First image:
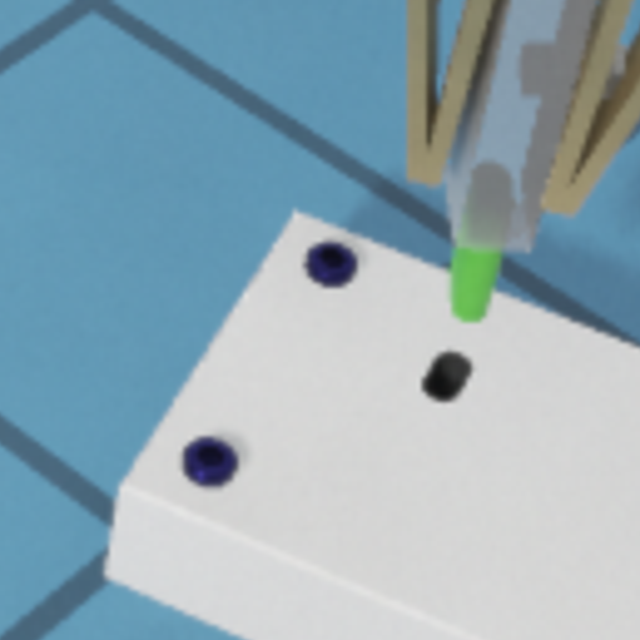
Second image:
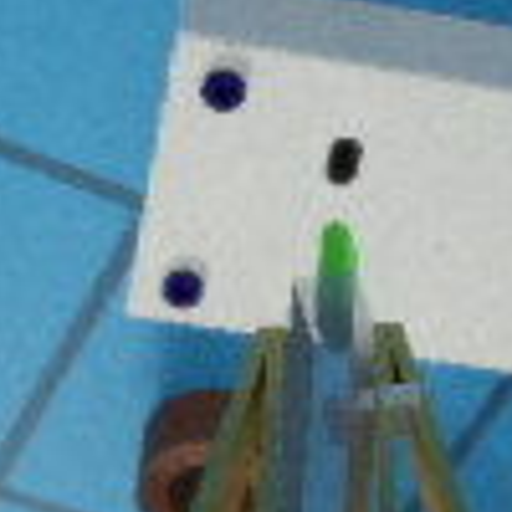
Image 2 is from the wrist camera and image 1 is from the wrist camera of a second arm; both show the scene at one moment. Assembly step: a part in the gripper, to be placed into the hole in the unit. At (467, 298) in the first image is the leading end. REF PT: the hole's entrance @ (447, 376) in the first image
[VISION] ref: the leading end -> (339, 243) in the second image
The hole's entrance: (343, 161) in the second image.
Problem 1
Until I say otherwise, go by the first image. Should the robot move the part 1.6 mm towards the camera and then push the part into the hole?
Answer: No. That move goes the wrong way. Swing the part's back end 2° right, pivoting on its leading end. Turn it 26° clockwise, as seen from its back end. Move the part 1.6 mm away from the camera. Then guide it straight in.
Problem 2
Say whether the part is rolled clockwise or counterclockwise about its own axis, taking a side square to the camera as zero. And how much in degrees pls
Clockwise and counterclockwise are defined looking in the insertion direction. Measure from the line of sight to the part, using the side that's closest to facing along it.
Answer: 15° counterclockwise
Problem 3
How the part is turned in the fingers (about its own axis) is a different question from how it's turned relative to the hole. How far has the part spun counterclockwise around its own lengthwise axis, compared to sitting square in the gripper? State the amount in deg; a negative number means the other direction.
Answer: 13
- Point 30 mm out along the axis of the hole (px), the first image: (524, 118)
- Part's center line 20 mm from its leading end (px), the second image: (330, 385)
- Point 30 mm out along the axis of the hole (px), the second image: (342, 365)
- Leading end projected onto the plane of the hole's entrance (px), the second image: (340, 174)
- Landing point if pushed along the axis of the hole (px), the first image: (440, 389)
